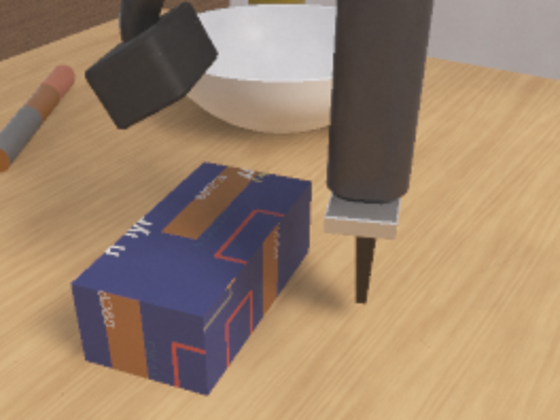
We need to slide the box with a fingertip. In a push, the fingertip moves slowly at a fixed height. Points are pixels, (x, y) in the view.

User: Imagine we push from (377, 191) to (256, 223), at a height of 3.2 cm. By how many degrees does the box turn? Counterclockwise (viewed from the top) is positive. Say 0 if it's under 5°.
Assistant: 11
